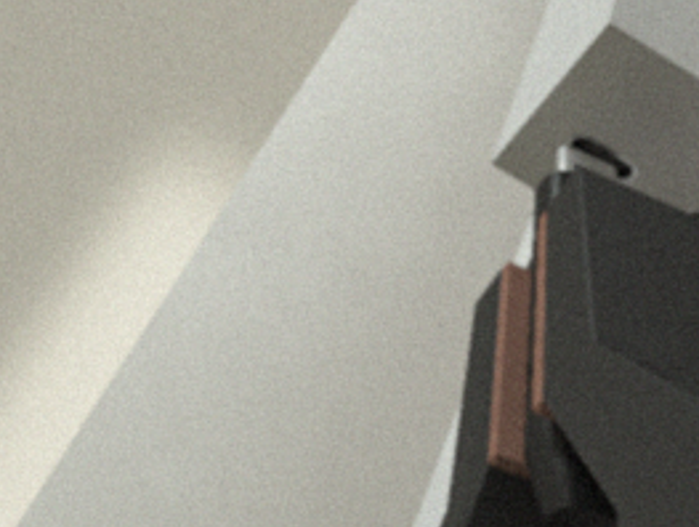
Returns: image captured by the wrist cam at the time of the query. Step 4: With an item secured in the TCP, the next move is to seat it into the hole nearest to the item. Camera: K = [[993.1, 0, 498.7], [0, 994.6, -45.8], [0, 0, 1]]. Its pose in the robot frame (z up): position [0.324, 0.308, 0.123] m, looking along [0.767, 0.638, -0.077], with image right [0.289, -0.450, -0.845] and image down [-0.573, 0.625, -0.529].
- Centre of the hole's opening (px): x=601, y=158
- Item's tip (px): x=586, y=161
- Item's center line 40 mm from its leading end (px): x=592, y=454
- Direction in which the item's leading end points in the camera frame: [0.06, -0.50, 0.87]
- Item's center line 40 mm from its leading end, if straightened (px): x=514, y=450
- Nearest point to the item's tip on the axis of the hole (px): x=598, y=169
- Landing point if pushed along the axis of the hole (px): x=588, y=151
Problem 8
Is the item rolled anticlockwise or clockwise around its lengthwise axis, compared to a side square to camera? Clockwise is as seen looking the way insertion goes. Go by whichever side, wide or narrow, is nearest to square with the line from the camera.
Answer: Clockwise
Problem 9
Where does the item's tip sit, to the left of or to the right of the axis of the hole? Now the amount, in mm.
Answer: Left, 1.8 mm
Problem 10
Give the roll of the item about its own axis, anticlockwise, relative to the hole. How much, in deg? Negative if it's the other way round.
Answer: 3
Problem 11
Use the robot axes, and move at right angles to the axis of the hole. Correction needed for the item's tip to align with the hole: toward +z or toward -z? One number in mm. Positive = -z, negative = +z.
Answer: 1.9
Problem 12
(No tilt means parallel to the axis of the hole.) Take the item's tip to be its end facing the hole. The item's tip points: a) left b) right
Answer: a
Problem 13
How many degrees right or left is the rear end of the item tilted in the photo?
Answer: 10° right.
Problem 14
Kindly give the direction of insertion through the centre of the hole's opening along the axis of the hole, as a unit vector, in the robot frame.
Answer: [0.99, 0.10, 0.00]
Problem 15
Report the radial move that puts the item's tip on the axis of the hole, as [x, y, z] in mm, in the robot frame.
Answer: [0.0, 0.0, -1.9]
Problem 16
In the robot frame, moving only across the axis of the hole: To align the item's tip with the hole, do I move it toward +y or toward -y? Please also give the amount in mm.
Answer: 0.0 mm
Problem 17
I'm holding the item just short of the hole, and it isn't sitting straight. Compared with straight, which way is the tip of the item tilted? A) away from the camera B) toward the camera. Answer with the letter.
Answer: A
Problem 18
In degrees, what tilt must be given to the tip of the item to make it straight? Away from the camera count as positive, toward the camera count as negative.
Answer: -3°
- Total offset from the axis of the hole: 1.9 mm
